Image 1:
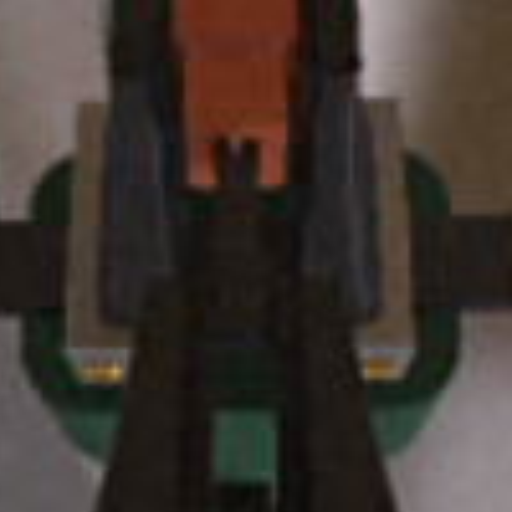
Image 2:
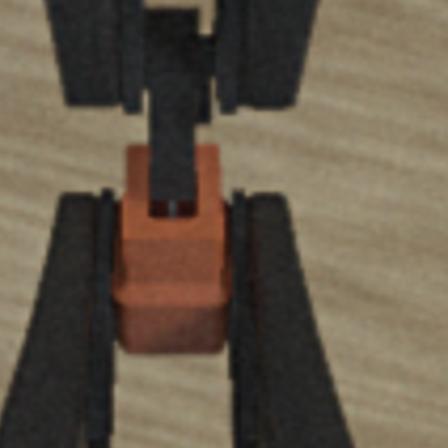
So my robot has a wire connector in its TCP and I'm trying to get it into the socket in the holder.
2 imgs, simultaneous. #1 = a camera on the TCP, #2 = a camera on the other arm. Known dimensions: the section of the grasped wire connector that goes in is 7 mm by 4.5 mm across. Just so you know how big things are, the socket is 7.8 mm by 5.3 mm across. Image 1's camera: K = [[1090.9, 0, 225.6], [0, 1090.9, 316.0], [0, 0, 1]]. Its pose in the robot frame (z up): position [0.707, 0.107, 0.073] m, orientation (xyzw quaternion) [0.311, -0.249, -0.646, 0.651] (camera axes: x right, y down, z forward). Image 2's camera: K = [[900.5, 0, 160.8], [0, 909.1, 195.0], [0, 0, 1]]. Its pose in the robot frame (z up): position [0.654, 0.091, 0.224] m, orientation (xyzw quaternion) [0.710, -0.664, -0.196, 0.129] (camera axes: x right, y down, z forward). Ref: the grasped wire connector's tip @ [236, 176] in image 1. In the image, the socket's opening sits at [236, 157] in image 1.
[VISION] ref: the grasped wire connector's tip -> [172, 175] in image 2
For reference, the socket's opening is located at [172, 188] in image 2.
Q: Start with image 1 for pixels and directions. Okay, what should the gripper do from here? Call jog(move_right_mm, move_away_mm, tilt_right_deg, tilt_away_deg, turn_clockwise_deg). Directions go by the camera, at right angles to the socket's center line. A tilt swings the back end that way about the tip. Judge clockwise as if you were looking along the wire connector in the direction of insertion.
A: jog(0.0, 0.0, 0, 0, 0)

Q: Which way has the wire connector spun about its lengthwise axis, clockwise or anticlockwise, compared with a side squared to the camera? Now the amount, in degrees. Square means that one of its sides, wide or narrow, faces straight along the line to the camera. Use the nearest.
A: Can't tell exactly from this view: somewhere between 15.0° clockwise and 21.0° anticlockwise. I'd look again from closer, or from another side.
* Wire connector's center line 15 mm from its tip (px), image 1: [237, 308]
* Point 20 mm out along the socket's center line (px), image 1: [237, 334]
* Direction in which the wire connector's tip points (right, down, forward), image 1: [0.00, -0.93, 0.36]
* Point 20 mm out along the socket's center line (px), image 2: [173, 46]
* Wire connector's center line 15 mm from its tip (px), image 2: [173, 70]
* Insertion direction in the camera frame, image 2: [0.01, 0.61, 0.79]
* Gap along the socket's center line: 2.2 mm
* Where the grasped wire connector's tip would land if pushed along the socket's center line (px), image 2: [172, 188]
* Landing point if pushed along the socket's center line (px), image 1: [236, 157]
